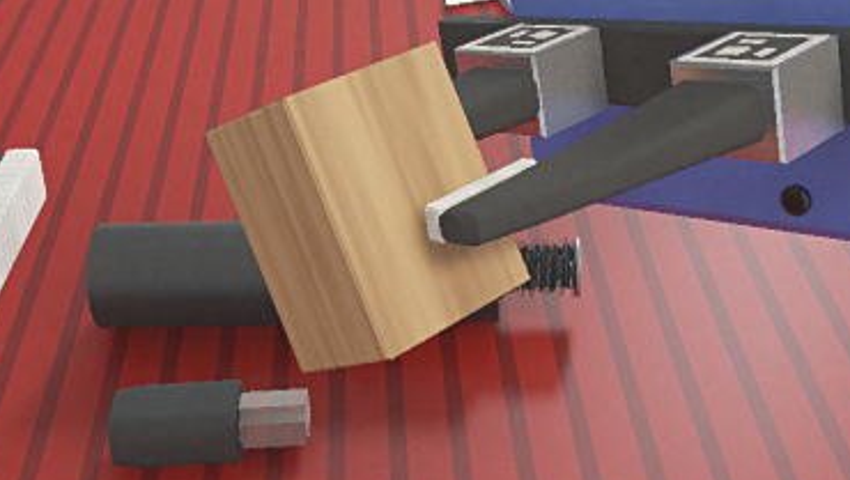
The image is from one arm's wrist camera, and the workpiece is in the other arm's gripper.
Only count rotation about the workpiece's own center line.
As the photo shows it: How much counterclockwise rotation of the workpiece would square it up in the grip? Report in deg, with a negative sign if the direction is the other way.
-18
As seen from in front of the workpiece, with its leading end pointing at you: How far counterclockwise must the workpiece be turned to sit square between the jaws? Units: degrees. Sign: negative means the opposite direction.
-18
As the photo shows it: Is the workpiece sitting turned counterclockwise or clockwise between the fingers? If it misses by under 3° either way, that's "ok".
counterclockwise
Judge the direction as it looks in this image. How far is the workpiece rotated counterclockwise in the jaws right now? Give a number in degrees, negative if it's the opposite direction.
18
